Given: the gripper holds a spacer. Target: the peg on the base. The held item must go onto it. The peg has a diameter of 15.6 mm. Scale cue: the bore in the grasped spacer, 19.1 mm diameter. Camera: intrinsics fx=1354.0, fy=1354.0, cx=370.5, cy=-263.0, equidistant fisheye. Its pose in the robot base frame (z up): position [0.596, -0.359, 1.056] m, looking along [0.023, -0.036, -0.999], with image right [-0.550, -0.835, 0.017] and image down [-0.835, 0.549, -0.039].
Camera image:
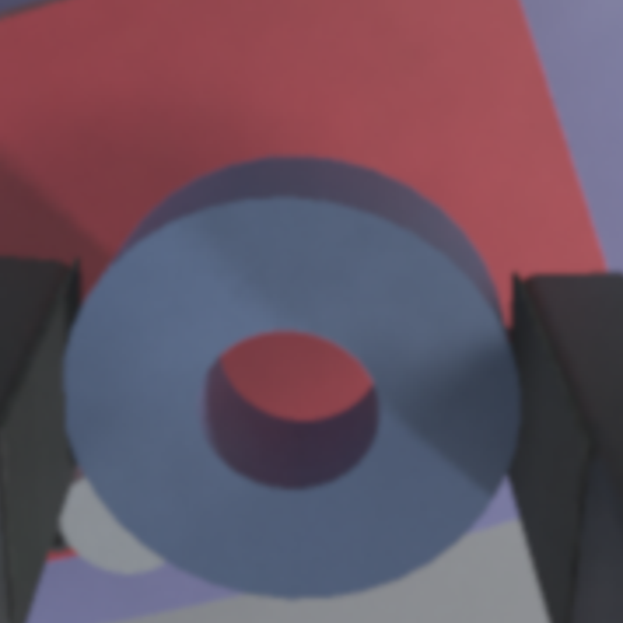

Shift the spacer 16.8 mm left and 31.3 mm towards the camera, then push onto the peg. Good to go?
Not yet. That move goes the wrong way. Swing the spacer's rear end 2° right, pivoting on its leading end. Shift the spacer 16.8 mm left and 31.3 mm away from the camera. Then push it straight on.

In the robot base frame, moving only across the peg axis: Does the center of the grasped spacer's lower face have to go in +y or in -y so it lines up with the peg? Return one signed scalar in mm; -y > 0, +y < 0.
-34.1

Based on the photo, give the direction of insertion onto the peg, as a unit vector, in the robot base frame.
[0.00, 0.00, -1.00]

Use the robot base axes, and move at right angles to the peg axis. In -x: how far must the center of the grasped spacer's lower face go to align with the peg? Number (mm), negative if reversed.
9.9

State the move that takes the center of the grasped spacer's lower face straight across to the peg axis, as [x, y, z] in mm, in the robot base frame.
[-9.9, 34.1, 0.0]

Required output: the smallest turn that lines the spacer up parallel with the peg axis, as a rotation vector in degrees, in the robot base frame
[1, -2, 0]

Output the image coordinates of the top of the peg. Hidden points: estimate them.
(120, 523)

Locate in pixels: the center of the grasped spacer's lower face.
(300, 348)

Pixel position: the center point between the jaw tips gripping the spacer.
(294, 362)

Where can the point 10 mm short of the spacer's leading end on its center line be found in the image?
(294, 381)

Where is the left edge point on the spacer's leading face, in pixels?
(101, 300)

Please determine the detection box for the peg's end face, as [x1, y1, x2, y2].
[59, 472, 182, 573]

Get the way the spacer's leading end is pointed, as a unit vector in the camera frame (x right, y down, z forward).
[0.02, 0.06, 1.00]

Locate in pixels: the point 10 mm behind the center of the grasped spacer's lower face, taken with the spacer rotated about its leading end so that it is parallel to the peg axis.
(297, 383)

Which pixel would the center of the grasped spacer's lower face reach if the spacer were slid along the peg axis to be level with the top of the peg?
(301, 340)

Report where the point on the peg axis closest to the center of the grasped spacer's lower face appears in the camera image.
(118, 532)
